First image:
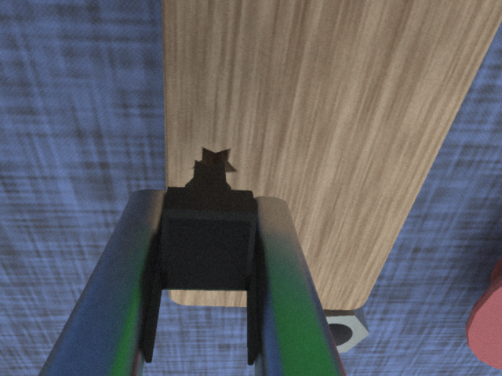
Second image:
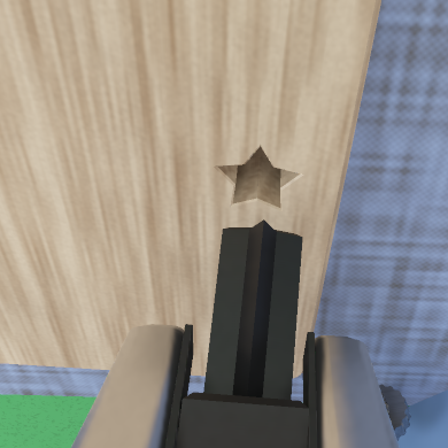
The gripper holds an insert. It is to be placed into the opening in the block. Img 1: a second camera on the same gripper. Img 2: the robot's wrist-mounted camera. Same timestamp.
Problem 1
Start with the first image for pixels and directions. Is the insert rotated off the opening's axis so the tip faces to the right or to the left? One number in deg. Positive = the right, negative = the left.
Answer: -1
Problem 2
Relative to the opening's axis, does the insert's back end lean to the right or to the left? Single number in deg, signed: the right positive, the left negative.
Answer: 1
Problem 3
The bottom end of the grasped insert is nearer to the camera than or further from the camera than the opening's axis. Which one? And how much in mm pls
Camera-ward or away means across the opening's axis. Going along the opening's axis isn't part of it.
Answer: nearer, 1.9 mm
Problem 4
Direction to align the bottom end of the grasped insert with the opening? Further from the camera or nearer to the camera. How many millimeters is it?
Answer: further, 1.9 mm
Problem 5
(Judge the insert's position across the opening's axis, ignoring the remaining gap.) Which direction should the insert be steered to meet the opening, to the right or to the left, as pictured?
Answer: It should be steered to the right.
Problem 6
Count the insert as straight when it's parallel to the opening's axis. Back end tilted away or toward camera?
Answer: toward
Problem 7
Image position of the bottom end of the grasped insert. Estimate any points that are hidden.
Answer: [208, 178]
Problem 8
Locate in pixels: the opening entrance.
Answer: [214, 164]
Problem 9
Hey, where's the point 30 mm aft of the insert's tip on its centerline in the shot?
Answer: [208, 243]
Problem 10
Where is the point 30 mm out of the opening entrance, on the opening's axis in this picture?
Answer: [209, 258]
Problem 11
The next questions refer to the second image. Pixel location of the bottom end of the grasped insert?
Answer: [262, 235]
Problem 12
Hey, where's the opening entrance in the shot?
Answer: [258, 181]
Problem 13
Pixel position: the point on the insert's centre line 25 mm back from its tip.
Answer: [245, 422]
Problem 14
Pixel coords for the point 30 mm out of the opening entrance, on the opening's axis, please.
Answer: [243, 365]
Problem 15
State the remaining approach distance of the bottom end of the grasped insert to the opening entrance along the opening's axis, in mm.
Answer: 8.2 mm
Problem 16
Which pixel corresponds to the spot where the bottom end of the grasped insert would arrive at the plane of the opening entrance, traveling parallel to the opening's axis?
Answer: [265, 193]
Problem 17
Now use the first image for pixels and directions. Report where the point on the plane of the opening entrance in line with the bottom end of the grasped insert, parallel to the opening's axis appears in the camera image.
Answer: [210, 157]
